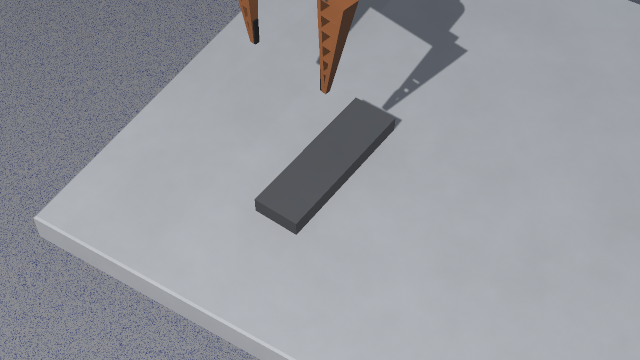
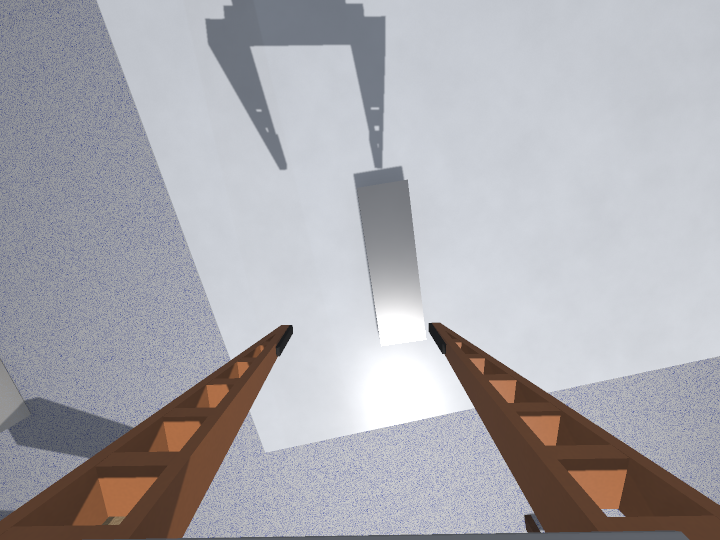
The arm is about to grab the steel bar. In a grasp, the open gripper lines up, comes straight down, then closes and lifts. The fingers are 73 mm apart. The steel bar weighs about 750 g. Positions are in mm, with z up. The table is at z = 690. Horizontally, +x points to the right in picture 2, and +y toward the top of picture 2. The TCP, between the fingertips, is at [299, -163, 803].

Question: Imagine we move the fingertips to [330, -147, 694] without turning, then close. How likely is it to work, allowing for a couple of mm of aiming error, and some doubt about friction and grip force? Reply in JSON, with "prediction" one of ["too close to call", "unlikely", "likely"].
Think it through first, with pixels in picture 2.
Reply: Open fingertips: [354, 264] and [432, 263]
Their height above the table: 4 mm
Way in: clear.
The fingers overlap it by 11 mm from their tips.
Width at the pads: 43 mm
Once gripped, the pads press on it about 10° from head-on.
Weight: about 750 g
Center of mass: [392, 266], 2 mm horizontally from the middle of where it's gripped
The pads can hold that.
Answer: {"prediction": "likely"}

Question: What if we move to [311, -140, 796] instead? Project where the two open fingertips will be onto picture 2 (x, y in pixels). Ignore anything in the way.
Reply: [316, 284] and [449, 282]

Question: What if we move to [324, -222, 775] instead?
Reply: [344, 392] and [450, 390]
